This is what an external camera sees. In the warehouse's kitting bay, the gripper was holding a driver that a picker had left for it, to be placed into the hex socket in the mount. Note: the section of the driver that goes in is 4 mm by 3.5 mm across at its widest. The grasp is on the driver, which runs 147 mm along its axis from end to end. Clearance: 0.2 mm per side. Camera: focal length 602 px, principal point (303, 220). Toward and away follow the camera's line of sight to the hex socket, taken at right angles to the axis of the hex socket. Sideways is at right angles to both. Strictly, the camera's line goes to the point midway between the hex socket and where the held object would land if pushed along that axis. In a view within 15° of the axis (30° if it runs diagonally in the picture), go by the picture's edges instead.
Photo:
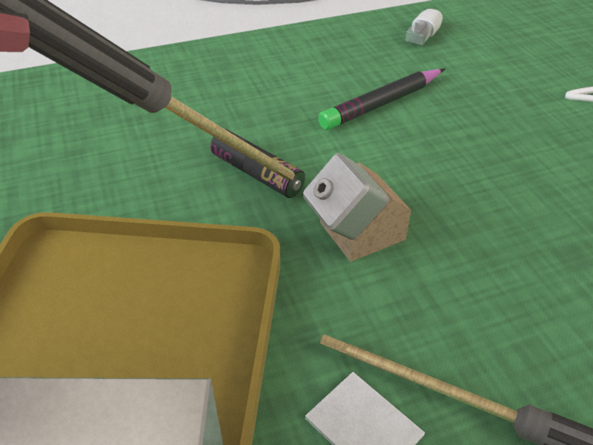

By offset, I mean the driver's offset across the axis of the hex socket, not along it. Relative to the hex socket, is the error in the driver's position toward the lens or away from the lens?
Away from the lens
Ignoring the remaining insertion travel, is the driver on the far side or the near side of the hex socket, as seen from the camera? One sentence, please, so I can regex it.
It is on the far side.
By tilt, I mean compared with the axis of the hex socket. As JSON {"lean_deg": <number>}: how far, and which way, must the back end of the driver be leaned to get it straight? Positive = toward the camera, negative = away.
{"lean_deg": -6}
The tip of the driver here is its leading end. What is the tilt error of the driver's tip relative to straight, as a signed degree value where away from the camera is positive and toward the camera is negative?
+6°
